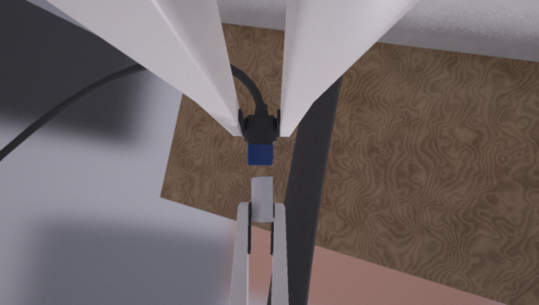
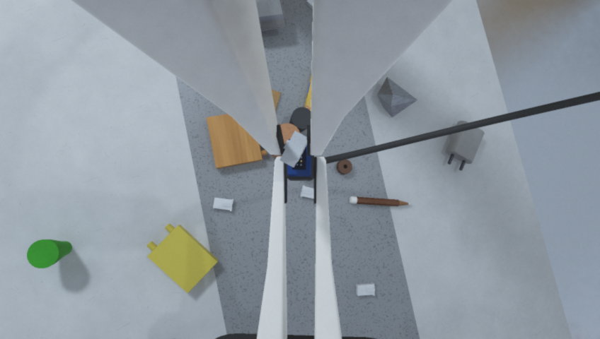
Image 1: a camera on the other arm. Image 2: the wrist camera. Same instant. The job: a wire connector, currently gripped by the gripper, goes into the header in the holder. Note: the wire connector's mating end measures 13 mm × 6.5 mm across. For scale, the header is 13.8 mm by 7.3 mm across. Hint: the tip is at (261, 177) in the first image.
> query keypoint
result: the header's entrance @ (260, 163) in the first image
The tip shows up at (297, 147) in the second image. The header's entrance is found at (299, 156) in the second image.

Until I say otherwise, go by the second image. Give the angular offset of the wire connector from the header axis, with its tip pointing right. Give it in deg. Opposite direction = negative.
1
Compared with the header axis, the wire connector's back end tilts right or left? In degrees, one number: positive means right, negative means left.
-1
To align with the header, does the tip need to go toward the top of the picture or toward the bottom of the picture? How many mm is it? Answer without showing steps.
down, 3.5 mm
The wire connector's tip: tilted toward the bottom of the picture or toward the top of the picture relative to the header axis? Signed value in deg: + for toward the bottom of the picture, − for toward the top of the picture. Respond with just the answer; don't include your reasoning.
-11
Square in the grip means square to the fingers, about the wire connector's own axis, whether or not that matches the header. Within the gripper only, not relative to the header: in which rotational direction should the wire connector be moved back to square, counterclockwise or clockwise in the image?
Counterclockwise
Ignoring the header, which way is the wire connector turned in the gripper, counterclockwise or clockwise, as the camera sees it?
It's turned clockwise in the gripper.
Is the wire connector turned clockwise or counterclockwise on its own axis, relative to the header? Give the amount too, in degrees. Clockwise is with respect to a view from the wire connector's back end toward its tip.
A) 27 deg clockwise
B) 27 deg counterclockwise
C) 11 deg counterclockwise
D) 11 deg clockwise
A
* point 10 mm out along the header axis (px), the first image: (260, 183)
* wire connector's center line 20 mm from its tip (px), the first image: (261, 216)
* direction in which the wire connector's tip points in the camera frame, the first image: [-0.01, -0.99, 0.15]
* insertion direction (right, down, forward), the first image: [0.01, -1.00, -0.04]
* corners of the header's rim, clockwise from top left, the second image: (292, 143), (306, 143), (306, 170), (292, 169)
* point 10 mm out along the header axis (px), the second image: (298, 153)
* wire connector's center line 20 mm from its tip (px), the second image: (294, 149)
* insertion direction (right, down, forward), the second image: [0.04, 0.11, 0.99]
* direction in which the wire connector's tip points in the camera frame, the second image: [0.06, -0.09, 0.99]
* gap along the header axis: 7.2 mm
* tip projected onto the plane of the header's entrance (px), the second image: (298, 150)
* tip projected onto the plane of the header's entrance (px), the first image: (261, 163)
